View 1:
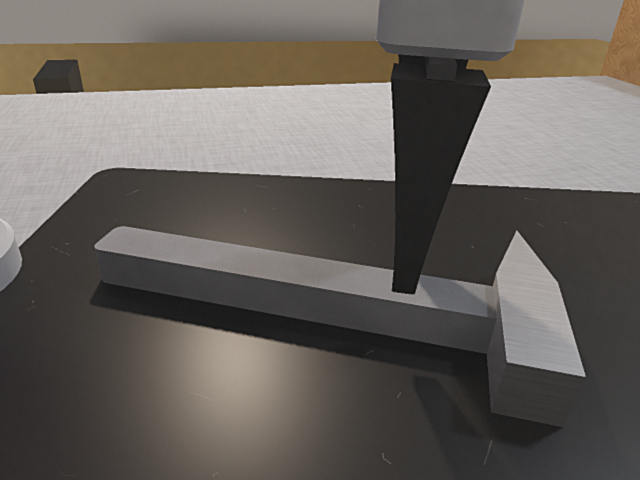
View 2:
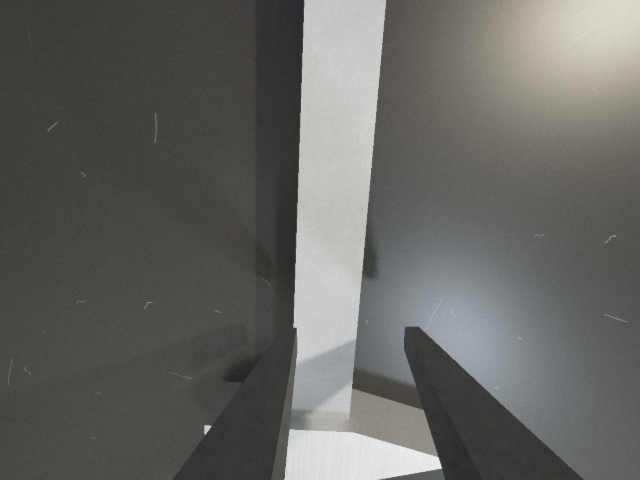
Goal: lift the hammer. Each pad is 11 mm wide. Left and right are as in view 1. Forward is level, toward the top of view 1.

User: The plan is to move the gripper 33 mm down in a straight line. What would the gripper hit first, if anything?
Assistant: The hammer
